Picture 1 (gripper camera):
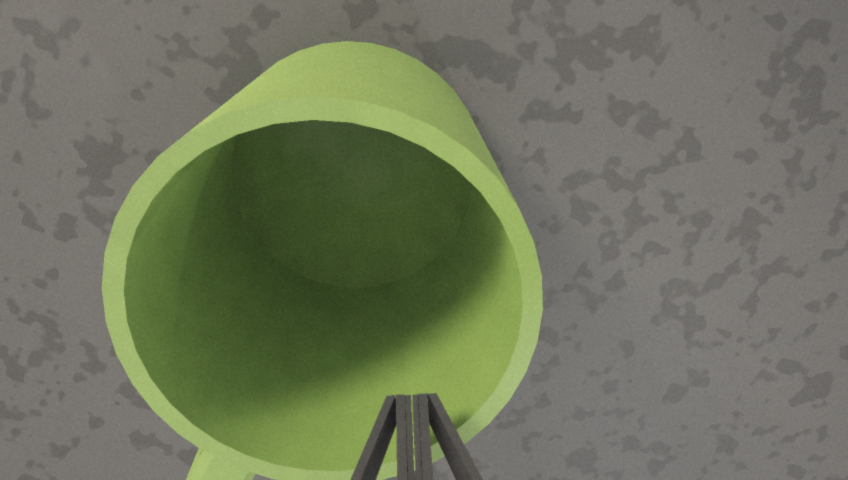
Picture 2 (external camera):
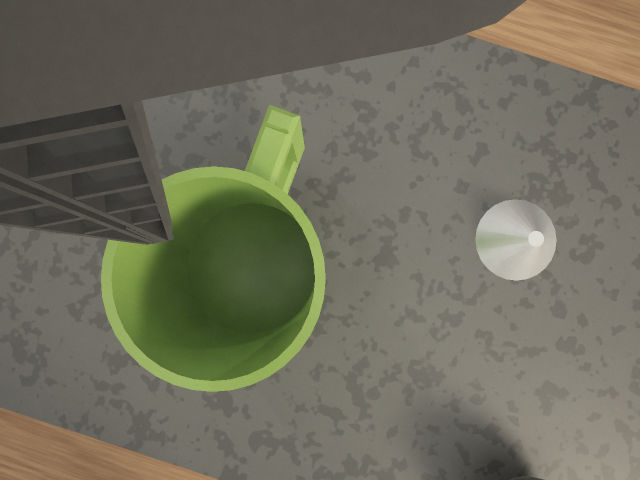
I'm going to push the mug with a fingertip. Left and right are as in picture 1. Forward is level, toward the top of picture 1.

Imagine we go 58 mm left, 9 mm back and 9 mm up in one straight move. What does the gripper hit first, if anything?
Nothing
